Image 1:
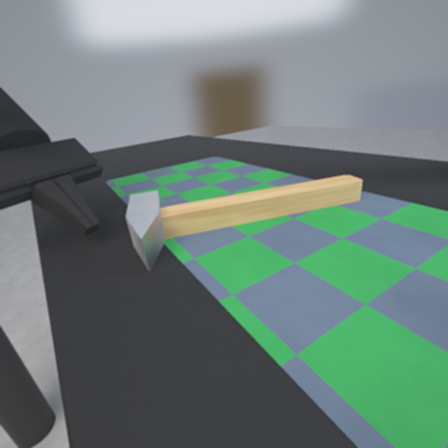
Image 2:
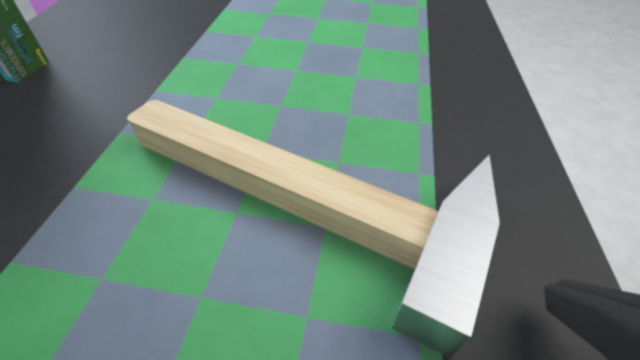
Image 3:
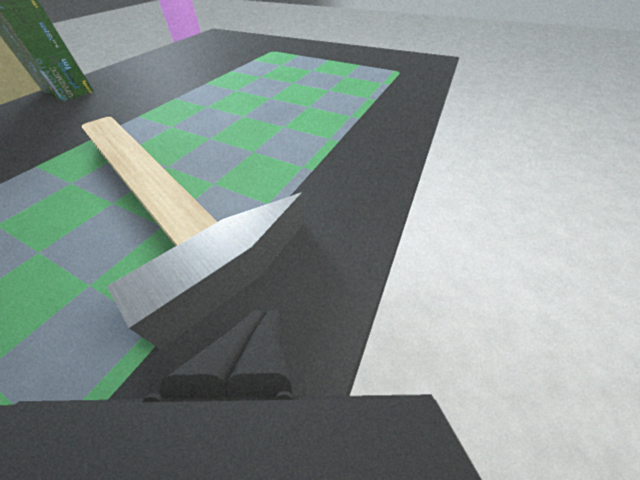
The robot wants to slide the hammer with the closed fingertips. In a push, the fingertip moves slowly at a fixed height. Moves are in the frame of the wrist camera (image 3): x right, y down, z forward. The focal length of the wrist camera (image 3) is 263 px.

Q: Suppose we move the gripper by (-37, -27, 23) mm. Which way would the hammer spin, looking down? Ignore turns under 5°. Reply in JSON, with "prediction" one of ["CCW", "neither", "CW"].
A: {"prediction": "neither"}

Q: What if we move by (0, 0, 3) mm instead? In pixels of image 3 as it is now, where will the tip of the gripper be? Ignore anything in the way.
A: (268, 320)
